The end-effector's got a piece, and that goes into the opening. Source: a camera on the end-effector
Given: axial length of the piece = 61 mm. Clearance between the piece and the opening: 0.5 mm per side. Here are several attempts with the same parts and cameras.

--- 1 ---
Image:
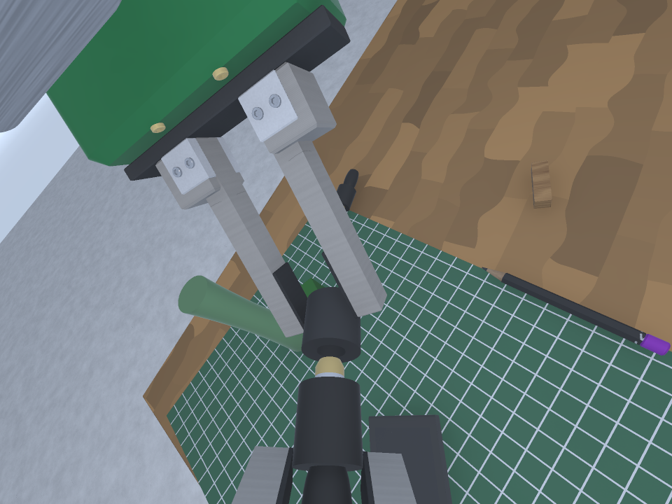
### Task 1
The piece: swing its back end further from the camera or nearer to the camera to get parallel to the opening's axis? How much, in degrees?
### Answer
Nearer, 1°

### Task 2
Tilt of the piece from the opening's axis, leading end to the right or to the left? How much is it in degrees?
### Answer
Left, 2°

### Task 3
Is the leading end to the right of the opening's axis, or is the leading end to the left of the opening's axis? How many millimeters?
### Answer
Left, 0.3 mm
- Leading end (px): (329, 360)
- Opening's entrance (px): (331, 351)
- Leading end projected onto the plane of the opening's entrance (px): (330, 346)
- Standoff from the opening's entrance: 5.8 mm

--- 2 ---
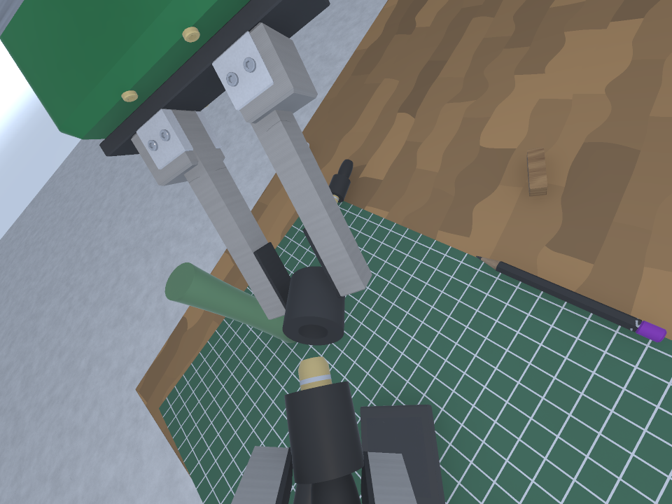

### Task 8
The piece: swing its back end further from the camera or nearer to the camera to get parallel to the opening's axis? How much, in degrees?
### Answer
Nearer, 15°

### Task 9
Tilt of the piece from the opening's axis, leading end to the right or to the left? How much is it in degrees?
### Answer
Left, 15°

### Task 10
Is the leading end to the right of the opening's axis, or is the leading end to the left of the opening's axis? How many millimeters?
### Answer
Right, 0.6 mm
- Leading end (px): (312, 359)
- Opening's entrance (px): (313, 331)
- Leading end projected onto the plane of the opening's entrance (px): (315, 327)
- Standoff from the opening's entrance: 12.8 mm

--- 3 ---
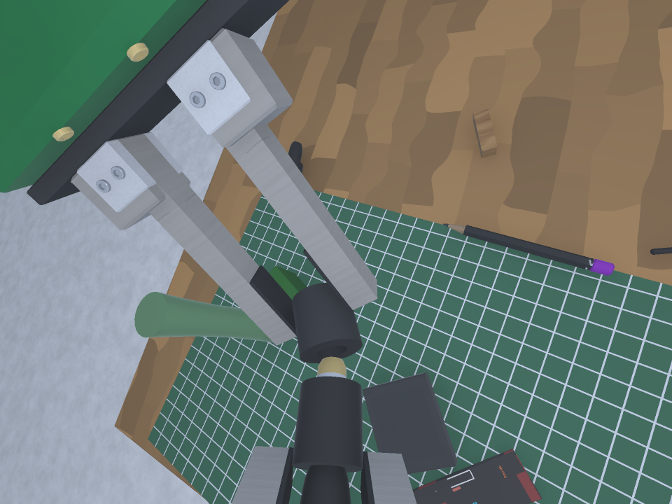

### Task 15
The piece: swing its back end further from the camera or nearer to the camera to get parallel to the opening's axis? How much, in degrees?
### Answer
Further, 6°

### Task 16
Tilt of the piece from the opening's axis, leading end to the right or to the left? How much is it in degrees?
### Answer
Right, 14°

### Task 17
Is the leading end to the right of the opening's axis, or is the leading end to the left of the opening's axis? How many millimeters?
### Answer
Left, 0.4 mm
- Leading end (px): (332, 361)
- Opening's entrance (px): (331, 351)
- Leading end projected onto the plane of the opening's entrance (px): (331, 355)
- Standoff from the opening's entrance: 2.4 mm

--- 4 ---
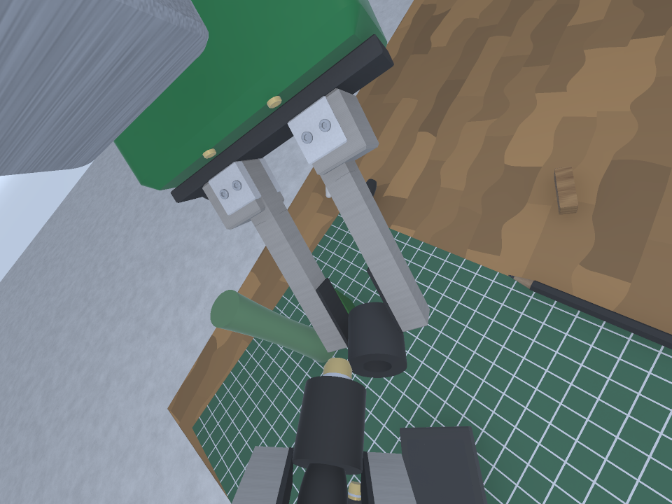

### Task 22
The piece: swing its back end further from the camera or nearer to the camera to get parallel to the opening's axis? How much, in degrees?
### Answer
0°

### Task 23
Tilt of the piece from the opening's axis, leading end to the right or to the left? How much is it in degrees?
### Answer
Right, 4°

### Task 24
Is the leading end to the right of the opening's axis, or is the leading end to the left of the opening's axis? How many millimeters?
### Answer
Left, 15.7 mm
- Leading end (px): (338, 362)
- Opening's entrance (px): (377, 366)
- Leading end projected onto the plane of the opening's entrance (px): (339, 356)
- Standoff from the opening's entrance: 2.5 mm
